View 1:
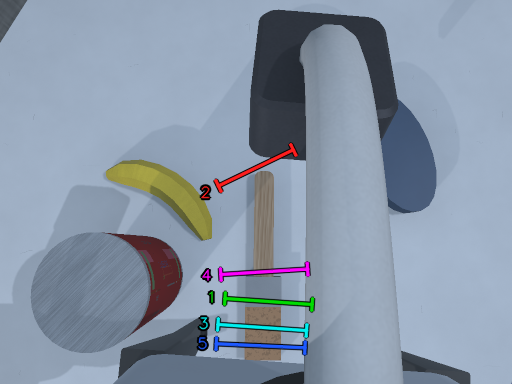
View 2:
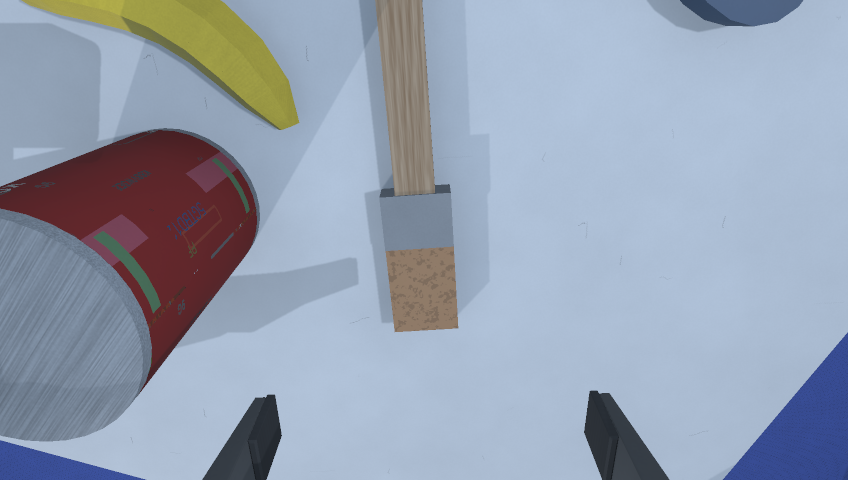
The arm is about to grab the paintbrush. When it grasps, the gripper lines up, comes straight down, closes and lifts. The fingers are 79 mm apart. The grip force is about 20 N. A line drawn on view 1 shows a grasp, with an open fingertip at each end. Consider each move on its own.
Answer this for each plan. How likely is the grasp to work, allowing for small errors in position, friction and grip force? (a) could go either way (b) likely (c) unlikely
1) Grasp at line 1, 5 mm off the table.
b
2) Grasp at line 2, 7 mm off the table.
c
